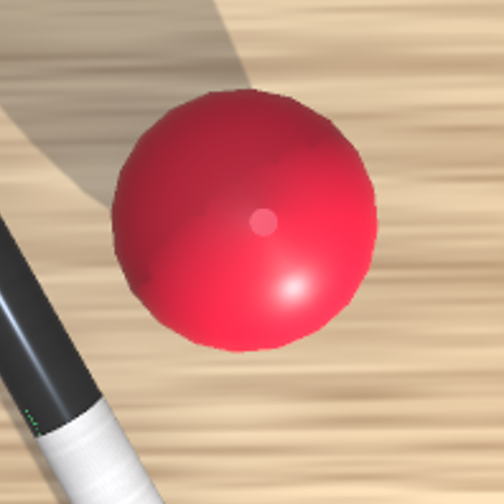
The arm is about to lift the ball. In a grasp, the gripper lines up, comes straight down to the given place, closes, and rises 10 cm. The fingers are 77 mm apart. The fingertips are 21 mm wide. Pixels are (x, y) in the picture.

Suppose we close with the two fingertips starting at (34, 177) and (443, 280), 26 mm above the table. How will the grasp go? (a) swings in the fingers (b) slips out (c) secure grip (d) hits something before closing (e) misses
c
